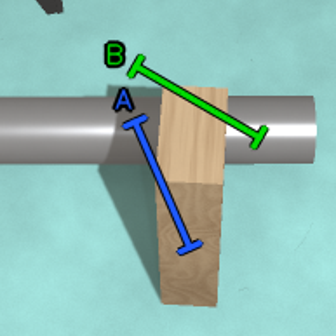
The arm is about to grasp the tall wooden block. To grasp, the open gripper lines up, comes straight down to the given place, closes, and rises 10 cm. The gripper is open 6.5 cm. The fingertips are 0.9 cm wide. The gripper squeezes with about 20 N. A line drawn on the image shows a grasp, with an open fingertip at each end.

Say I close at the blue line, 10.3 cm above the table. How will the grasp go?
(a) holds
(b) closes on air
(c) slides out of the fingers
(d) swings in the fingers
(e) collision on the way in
c
